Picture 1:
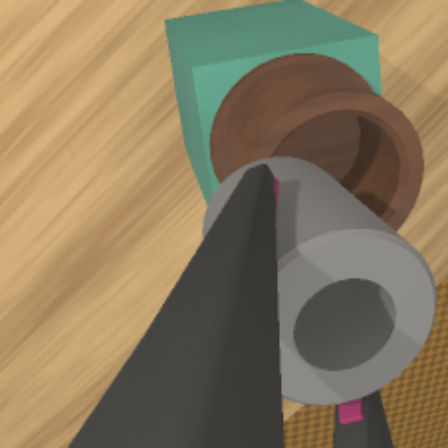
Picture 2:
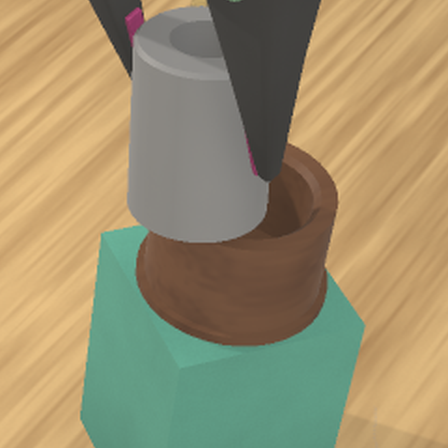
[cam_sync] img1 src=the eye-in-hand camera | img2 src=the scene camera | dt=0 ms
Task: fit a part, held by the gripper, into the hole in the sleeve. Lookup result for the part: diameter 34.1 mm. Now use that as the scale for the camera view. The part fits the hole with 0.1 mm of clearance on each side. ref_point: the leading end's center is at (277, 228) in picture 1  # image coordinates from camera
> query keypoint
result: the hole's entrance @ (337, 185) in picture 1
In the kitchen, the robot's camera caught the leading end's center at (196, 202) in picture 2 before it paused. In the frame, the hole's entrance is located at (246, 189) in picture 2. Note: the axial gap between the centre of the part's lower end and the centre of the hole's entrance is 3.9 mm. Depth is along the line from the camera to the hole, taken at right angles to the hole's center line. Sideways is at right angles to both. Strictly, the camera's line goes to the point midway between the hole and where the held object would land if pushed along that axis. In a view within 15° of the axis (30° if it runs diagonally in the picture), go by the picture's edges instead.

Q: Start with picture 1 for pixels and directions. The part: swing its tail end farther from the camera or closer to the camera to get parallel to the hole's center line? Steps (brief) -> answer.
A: If it were straight, the part would be seen about 33° from end-on
It's seen about 26° from end-on
Its tail end leans 33 - 26 = 7° closer to the camera, so its leading end points farther from the camera
Final answer: farther
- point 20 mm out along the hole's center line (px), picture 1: (372, 224)
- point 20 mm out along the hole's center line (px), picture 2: (258, 126)
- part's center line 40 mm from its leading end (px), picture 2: (206, 59)
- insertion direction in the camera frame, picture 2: [-0.07, 0.76, 0.65]
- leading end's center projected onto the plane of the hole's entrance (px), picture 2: (194, 214)
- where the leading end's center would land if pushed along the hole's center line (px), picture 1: (272, 220)
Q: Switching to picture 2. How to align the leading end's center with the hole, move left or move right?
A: right
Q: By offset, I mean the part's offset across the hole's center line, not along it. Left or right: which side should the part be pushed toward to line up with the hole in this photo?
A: right
